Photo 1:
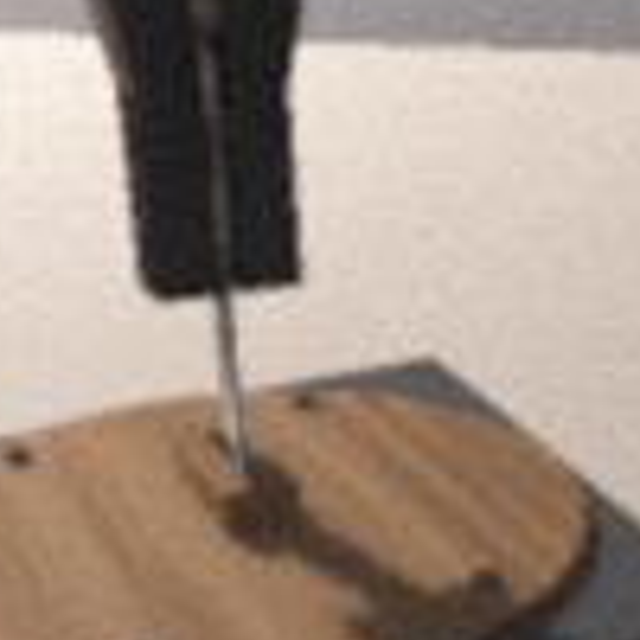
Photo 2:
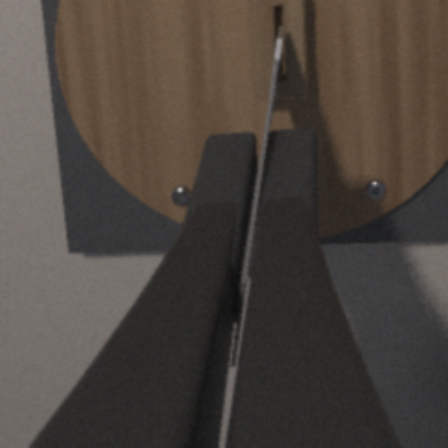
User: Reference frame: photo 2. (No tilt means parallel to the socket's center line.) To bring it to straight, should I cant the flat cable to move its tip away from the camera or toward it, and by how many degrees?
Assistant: Tip away from the camera, 9°
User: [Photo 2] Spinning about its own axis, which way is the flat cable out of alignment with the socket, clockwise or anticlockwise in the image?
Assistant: It's out clockwise.
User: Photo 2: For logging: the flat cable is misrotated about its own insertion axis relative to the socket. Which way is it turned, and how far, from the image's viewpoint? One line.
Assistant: clockwise 9 degrees
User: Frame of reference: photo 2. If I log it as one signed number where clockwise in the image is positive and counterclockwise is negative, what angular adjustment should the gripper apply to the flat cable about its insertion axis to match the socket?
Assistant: -9°
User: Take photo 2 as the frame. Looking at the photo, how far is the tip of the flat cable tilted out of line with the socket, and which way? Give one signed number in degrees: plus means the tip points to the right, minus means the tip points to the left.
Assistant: -2°
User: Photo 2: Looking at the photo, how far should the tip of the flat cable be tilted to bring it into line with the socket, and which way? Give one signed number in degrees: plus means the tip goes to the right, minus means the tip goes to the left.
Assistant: 2°
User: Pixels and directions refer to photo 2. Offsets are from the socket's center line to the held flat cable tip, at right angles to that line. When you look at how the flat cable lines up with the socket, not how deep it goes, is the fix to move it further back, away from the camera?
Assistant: No
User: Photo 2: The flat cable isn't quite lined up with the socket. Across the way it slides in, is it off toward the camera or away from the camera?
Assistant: away
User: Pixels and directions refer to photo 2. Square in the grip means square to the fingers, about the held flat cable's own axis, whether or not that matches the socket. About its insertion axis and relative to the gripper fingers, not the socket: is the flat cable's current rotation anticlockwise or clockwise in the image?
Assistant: clockwise
